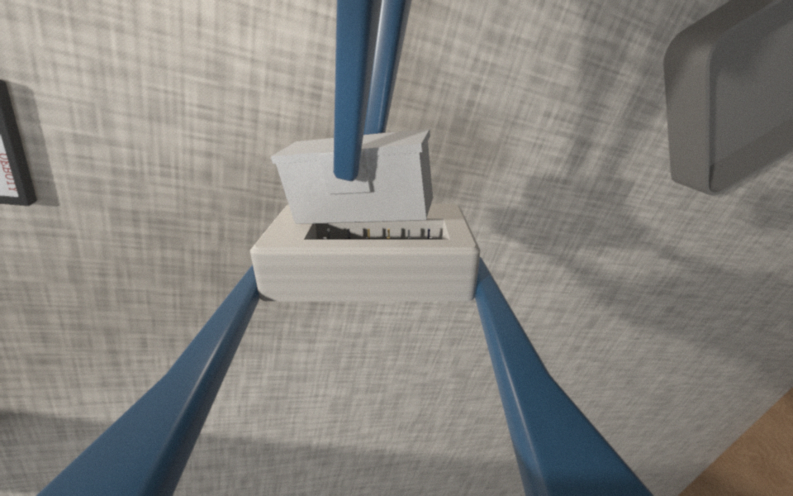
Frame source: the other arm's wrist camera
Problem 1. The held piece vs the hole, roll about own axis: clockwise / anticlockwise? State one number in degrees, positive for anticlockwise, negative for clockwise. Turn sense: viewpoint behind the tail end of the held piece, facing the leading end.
-13
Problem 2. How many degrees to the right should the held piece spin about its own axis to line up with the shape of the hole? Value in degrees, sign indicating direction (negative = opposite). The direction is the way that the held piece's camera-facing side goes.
13
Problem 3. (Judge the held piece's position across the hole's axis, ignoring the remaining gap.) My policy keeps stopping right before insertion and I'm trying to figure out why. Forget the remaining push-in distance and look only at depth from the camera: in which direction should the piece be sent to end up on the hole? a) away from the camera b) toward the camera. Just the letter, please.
b
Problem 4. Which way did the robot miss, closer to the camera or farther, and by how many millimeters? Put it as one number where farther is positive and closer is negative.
+5.0 mm
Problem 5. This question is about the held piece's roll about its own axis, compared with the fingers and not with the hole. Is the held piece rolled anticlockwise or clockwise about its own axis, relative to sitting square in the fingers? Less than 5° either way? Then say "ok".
ok
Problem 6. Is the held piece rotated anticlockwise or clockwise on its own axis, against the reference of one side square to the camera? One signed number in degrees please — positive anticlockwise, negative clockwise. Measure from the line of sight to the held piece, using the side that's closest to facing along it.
-21
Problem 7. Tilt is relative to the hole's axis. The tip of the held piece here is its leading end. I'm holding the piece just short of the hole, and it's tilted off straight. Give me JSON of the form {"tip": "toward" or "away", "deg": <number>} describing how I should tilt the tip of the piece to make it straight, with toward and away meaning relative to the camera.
{"tip": "toward", "deg": 3}
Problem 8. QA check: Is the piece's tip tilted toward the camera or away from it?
The tip is tilted 3° away from the camera.
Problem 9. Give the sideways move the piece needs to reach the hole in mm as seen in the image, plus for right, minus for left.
+3.7 mm
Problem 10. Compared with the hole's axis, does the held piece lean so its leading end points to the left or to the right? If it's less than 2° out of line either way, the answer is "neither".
Right
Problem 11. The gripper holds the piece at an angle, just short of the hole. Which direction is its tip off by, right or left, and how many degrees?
Right, 8 degrees
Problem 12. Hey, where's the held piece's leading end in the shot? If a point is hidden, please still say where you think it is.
[364, 211]
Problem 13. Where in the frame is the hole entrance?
[378, 228]
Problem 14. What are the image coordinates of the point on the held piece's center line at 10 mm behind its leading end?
[358, 179]
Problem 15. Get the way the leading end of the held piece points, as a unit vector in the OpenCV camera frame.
[0.14, 0.86, 0.50]
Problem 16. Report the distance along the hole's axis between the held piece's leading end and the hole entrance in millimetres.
3.5 mm
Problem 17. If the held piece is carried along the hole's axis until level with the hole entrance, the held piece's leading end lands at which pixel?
[365, 222]
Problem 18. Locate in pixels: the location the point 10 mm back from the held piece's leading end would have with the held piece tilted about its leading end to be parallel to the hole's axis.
[363, 178]
